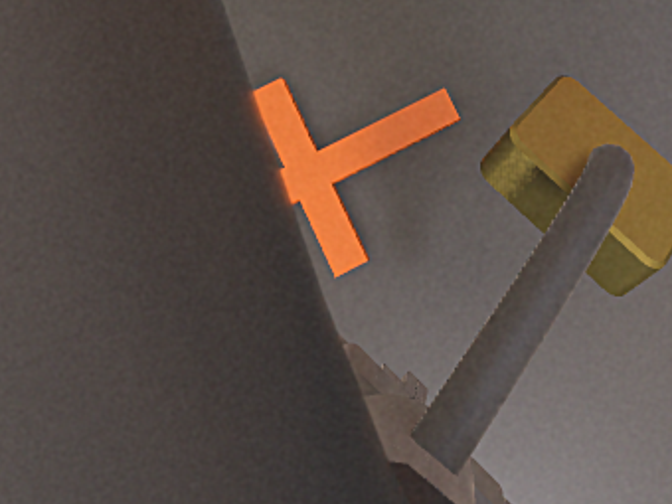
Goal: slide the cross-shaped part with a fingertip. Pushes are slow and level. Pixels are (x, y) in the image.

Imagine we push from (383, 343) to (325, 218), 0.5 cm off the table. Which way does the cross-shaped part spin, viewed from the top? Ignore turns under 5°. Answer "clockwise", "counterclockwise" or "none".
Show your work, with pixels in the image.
In the image, it goes mostly up.
The center of mass is at (309, 175).
The push's line passes through the center of mass.
Pushing up, through the center of mass, slides it with almost no turn.
Answer: none
